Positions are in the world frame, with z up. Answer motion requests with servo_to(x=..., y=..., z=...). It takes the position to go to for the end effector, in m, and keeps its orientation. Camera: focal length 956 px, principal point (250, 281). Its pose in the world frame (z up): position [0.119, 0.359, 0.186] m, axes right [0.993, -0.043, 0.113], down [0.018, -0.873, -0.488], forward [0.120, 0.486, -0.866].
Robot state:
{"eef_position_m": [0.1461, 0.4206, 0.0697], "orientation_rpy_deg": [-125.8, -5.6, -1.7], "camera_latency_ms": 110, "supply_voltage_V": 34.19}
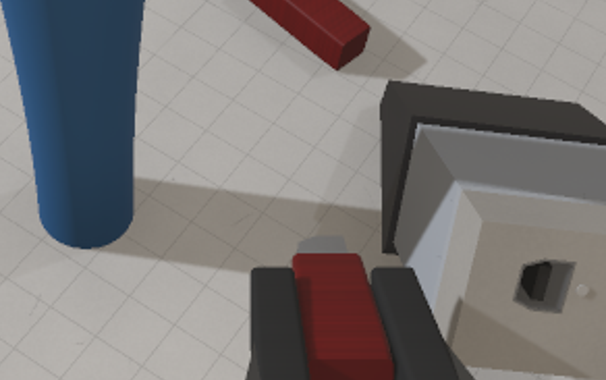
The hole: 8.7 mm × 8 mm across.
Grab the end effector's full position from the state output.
[0.1461, 0.4206, 0.0697]
